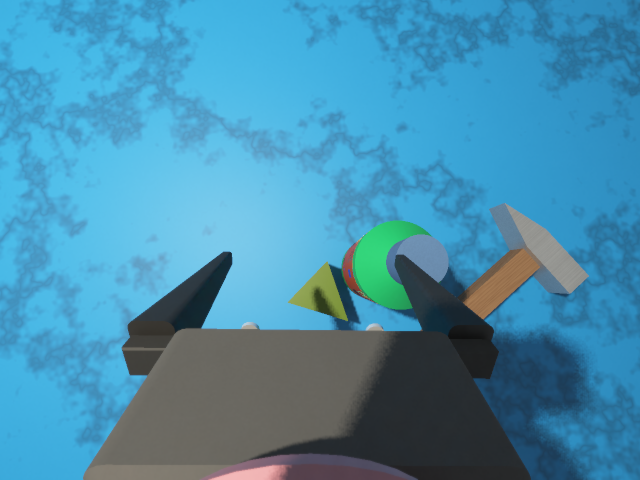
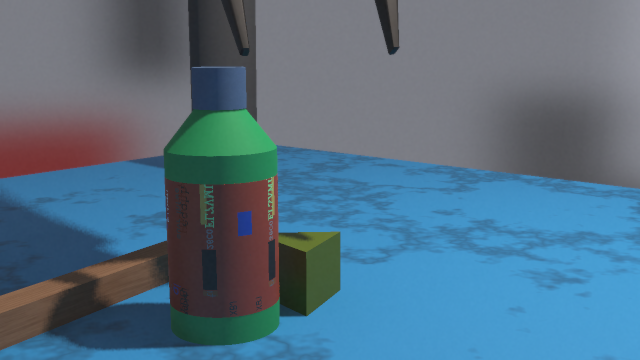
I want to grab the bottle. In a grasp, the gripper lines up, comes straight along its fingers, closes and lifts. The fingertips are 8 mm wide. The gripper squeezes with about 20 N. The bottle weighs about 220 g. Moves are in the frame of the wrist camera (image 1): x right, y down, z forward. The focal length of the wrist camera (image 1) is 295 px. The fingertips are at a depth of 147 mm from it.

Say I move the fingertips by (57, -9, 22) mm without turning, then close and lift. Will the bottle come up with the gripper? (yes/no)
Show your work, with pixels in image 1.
Open fingertips: (343, 238) and (484, 241)
Their height above the table: 128 mm
Way in: clear.
The fingers overlap it by 16 mm from their tips.
Width at the pads: 27 mm
Once gripped, the pads press on it head-on.
Weight: about 220 g
Center of mass: (384, 266)
The pads can hold that.
Answer: yes

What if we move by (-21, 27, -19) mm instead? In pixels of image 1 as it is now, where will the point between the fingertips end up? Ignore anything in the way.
(265, 324)

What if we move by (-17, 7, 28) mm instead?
(286, 268)

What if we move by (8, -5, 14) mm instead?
(329, 248)

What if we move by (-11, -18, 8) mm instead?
(292, 224)

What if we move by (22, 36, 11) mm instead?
(355, 324)

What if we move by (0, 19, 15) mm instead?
(314, 291)

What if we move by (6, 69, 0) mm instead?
(325, 397)
